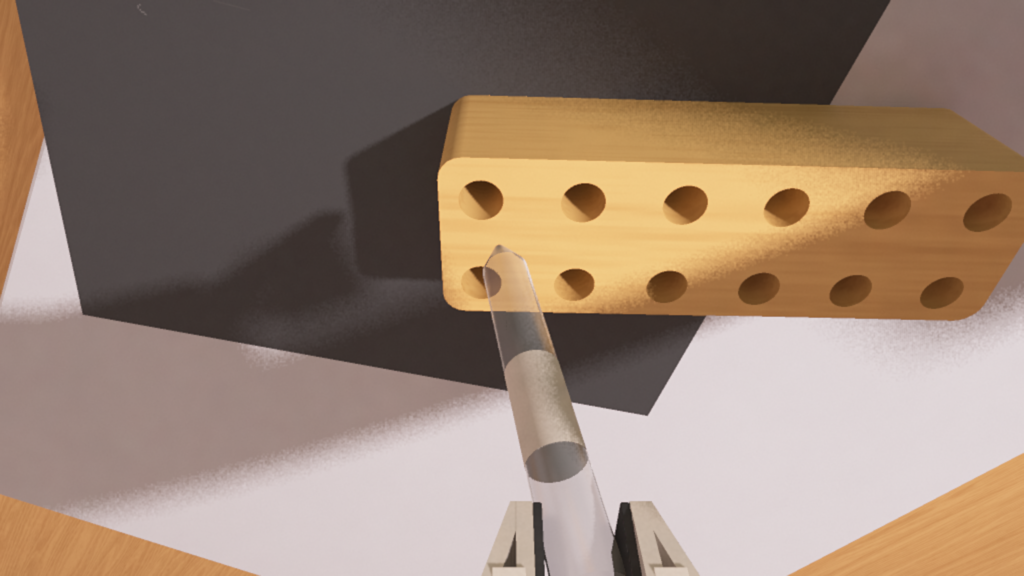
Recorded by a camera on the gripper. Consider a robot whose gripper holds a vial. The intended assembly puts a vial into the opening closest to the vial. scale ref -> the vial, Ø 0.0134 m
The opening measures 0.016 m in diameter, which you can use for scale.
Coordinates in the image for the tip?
(499, 249)

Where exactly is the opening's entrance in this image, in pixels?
(481, 200)

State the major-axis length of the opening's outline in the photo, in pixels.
45 px

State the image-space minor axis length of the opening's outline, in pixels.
39 px

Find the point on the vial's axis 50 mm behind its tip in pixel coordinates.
(528, 358)

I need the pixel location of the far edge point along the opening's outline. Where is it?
(480, 219)

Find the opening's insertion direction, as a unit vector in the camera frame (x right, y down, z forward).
[0.00, -0.60, 0.80]

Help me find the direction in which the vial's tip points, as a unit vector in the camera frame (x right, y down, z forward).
[-0.16, -0.59, 0.79]

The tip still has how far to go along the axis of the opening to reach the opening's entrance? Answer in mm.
32 mm

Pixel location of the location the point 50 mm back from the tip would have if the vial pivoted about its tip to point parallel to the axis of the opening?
(496, 360)

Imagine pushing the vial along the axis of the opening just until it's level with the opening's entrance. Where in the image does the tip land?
(500, 198)

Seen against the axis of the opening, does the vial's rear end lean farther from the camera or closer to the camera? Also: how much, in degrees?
closer, 0.9°

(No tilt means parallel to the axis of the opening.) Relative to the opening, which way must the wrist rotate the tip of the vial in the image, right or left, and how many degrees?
Right, 9.3 degrees

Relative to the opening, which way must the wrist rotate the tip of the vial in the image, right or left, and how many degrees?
Right, 9.3 degrees

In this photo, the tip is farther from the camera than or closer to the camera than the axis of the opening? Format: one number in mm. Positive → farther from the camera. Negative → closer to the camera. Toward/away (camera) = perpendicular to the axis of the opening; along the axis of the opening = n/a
-1

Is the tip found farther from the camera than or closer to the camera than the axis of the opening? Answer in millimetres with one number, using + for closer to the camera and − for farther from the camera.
1

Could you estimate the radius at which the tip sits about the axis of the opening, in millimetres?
7 mm
